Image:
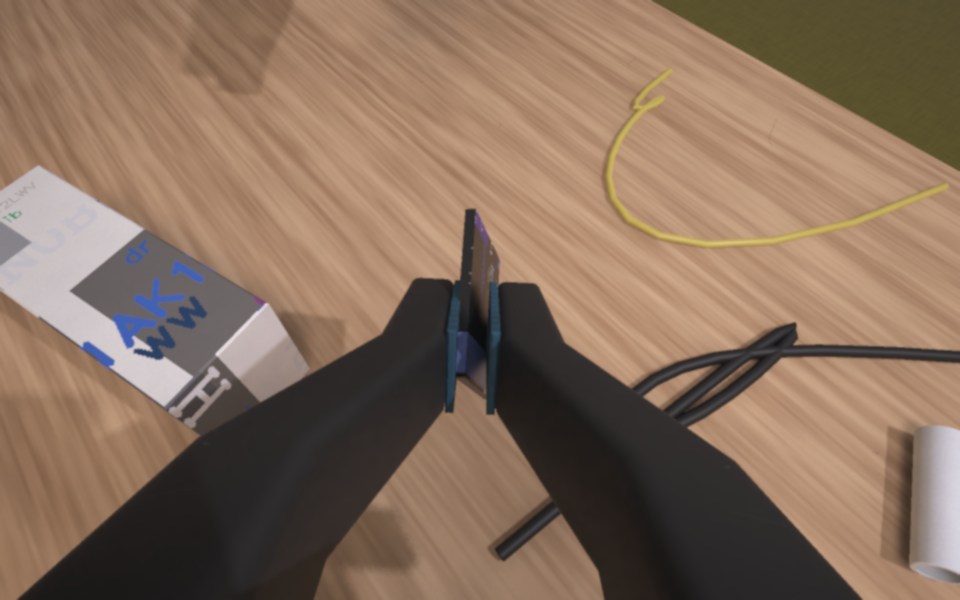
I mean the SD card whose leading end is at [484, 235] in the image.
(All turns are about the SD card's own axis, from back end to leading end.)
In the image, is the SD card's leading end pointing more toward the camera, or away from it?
Away
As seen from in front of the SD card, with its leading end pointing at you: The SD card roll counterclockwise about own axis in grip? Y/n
No
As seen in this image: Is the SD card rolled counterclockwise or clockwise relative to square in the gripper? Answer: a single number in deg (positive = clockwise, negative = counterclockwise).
-14
